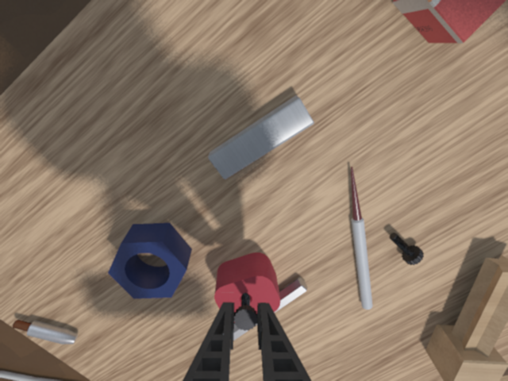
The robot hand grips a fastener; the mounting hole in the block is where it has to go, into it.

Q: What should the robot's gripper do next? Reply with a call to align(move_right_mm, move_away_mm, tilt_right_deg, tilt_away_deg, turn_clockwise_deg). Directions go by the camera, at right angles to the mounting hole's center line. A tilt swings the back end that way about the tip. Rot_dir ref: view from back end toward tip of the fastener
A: align(0.2, 4.4, 0, 12, 0)

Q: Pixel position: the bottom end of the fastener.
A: [245, 296]

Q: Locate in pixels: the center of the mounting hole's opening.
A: [245, 299]

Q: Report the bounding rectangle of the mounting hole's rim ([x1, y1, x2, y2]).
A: [240, 294, 251, 303]

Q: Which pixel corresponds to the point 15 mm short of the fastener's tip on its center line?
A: [245, 311]

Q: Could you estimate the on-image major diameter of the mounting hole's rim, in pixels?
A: 11

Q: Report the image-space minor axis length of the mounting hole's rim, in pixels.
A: 9

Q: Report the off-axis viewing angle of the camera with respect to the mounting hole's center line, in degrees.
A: 43.2

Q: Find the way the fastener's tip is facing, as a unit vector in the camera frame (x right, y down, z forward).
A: [-0.01, -0.19, 0.98]

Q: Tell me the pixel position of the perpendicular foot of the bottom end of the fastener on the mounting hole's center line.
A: [245, 302]

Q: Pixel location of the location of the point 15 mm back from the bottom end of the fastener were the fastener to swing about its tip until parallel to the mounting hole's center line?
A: [245, 317]
